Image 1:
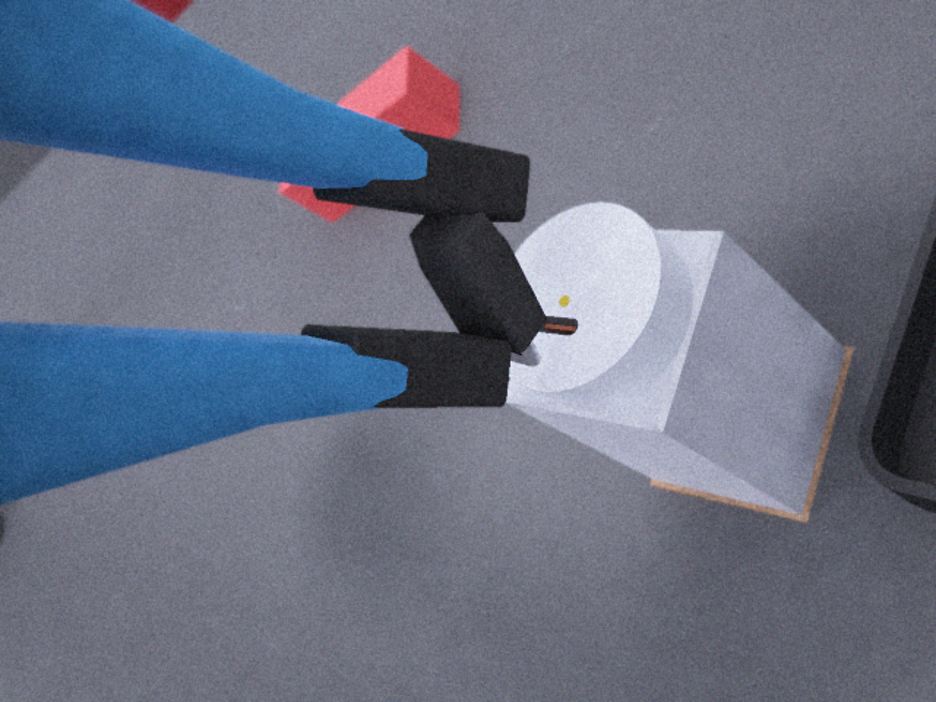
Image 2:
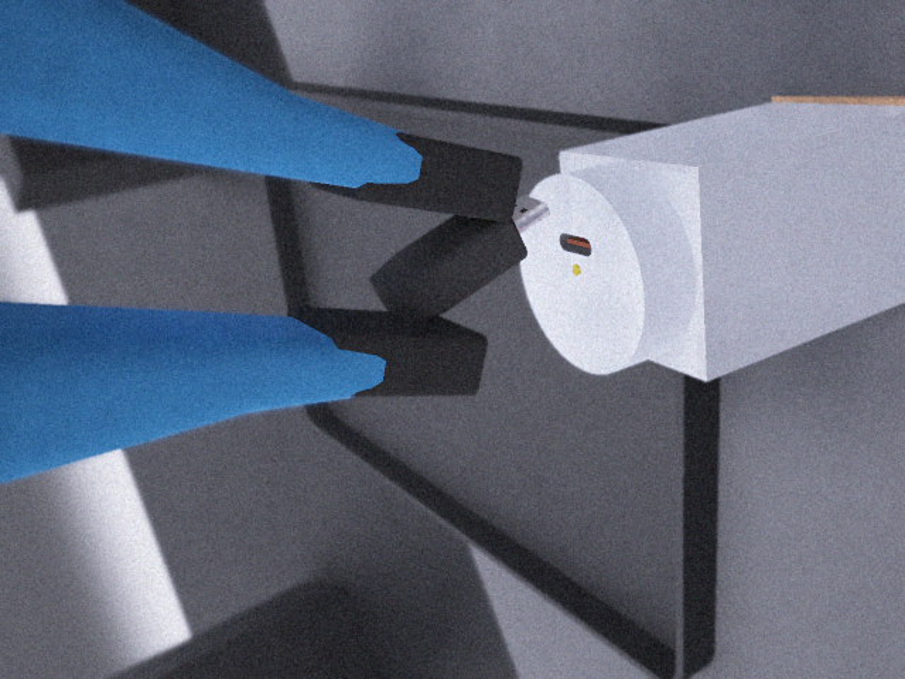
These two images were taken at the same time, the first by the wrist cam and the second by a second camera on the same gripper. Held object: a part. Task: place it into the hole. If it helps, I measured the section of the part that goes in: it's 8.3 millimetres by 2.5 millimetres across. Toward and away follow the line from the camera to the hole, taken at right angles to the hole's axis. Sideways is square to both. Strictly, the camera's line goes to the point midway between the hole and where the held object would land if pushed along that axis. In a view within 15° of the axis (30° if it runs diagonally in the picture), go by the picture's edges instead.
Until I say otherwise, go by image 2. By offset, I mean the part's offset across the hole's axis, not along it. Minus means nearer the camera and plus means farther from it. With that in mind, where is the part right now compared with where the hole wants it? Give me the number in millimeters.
-2 mm

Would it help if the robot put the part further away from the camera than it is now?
Yes

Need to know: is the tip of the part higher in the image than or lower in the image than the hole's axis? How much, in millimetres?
8 mm higher

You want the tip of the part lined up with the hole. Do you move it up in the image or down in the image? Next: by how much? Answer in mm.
8 mm down

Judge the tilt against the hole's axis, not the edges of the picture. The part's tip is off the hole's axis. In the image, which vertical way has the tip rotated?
Up

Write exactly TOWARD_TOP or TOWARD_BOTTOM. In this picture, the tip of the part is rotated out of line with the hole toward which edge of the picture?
TOWARD_TOP

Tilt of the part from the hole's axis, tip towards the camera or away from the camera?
Towards

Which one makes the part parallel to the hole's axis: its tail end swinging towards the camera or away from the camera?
Towards
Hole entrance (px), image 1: [557, 325]
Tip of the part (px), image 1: [520, 358]
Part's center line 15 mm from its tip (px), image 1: [485, 294]
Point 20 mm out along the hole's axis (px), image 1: [482, 276]
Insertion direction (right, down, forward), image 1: [0.64, 0.36, 0.68]
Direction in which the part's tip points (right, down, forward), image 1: [0.39, 0.65, 0.65]
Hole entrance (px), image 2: [575, 244]
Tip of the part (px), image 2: [537, 203]
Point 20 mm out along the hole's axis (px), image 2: [473, 274]
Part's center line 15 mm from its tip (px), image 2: [462, 254]
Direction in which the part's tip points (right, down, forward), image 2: [0.81, -0.56, 0.18]
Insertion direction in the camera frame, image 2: [0.86, -0.27, 0.43]
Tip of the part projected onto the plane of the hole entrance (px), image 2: [569, 195]
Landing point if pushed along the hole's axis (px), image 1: [543, 371]
